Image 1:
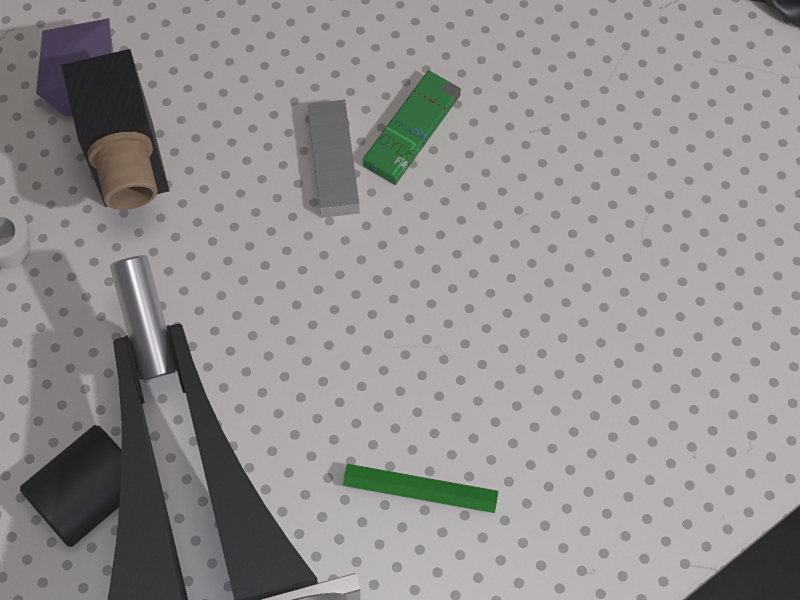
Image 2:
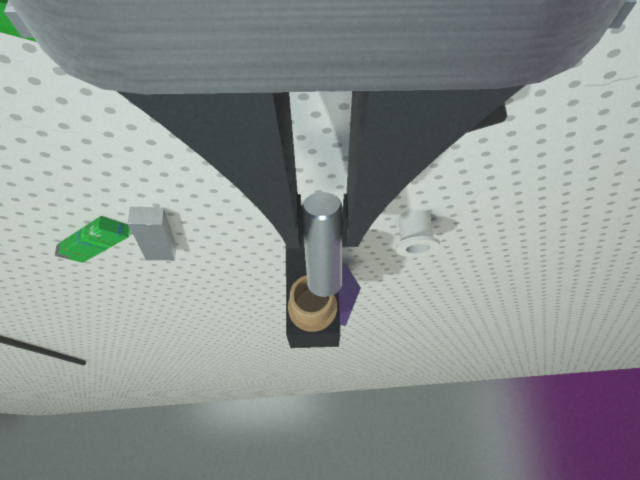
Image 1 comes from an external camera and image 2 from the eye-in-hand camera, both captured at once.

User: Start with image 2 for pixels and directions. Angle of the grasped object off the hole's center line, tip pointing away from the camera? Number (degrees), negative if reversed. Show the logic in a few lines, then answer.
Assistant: If it were straight, the grasped object would be seen about 18° from end-on
It's seen about 39° from end-on
Its back end leans 39 - 18 = 21° farther from the camera, so its tip points closer to the camera
Answer: -21
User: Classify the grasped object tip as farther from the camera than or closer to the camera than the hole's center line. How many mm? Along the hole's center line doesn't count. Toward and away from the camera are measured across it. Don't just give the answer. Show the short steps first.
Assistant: Image 2: tip at [324, 284], hole at [311, 294]
Image 1: tip at [128, 259], hole at [131, 197]
Let g be the gap along the axis, d the offset away from image 2's camera, and s the offset to the right in image 2
s ≈ 5.7 mm
In image 2 it looks 3.6 mm out along the axis: 0.29 g + 0.95 d - 0.04 s = 3.6
In image 1 it looks 20.7 mm out along the axis: 0.89 g + 0.46 d + 0.03 s = 20.7
Solving: g = 24.9 mm, d = -3.6 mm
Answer: Closer, 3.6 mm
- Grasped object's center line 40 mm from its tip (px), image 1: [158, 371]
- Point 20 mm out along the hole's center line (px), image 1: [142, 247]
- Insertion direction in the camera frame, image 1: [-0.27, -0.89, 0.36]
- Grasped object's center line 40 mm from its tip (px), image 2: [322, 208]
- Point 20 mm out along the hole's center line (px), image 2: [310, 280]
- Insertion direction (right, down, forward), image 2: [0.01, 0.39, 0.92]
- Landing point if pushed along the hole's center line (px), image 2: [324, 302]
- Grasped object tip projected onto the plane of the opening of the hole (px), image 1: [113, 196]
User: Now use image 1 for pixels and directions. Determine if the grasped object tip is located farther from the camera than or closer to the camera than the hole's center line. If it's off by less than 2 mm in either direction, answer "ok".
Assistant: Closer
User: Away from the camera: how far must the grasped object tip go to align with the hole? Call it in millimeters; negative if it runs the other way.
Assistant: 3.2
